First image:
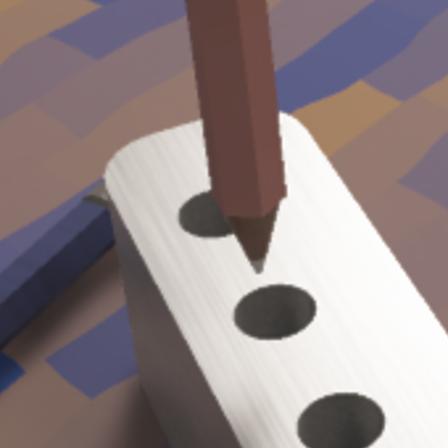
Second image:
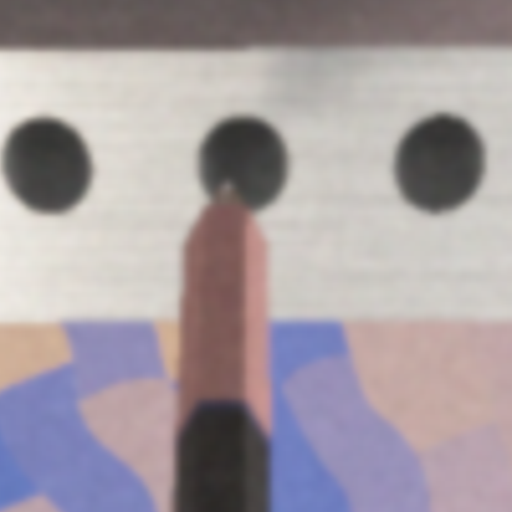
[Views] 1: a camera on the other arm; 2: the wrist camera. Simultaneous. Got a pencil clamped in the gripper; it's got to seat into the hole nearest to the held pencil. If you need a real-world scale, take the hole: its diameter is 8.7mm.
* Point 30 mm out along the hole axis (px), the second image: [241, 344]
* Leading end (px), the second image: [226, 186]
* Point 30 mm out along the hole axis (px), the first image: [247, 77]
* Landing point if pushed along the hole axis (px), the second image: [227, 146]
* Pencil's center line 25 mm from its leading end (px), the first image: [234, 71]
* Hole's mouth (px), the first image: [275, 311]
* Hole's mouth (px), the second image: [243, 165]
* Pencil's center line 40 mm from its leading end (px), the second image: [222, 445]

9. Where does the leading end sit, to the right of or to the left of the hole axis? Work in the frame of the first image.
Left

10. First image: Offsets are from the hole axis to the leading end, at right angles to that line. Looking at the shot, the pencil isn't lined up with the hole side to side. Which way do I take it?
Right

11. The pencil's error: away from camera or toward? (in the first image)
Toward the camera.

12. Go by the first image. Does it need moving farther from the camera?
Yes.
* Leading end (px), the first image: [258, 271]
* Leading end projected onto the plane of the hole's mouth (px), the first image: [265, 325]

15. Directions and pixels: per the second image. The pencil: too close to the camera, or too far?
Too close

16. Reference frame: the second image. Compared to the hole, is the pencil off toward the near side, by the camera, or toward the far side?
Toward the near side, 1.6 mm.
